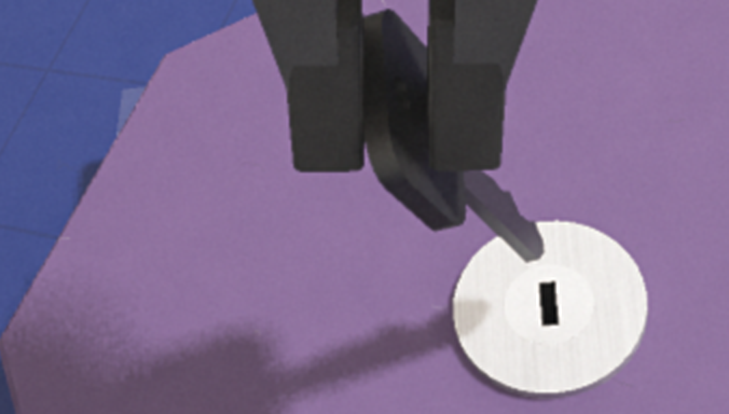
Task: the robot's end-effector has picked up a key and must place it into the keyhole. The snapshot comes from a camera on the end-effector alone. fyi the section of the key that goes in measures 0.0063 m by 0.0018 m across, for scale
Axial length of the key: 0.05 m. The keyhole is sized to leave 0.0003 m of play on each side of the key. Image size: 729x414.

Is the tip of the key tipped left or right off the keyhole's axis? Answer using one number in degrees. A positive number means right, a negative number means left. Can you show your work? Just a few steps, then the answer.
Tip at x=537, y=247
50 mm back along its center line: x=374, y=81
If it were straight, that would be at x=482, y=2
The difference has a component of 122.0 px left
At about 9.54 px/mm, that's 122.0 / 9.54 = 12.8 mm
Its back end leans asin(12.8 / 50) = 15° that way, so its tip points right
=> 15

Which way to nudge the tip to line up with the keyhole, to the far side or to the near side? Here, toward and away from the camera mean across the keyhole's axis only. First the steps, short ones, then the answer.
Tip at x=537, y=247, keyhole at x=548, y=303
Gap along the axis ≈ 11.7 mm
Pushed straight in, it lands at x=547, y=291
Its miss has a component of 12.5 px to the far side
Scale that way ≈ 6.42 px/mm
Offset = 12.5 / 6.42 = 1.9 mm
=> near side

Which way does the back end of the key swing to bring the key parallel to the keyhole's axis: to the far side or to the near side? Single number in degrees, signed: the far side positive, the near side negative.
7

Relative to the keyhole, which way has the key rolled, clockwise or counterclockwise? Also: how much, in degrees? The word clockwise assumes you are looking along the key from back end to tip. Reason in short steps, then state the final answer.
Across its tip, its midline runs from x=531, y=248 to x=544, y=245
Matched to the keyhole, that would run from x=531, y=248 to x=544, y=245
So it's rolled about 0°
=> 0°
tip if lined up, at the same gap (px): x=538, y=260
